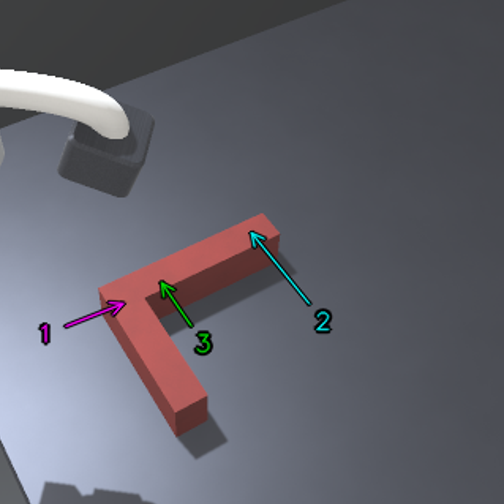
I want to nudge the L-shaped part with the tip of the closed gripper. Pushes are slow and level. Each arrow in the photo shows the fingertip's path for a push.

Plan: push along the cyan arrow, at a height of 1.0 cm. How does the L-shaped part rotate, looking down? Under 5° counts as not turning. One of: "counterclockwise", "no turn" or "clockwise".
counterclockwise
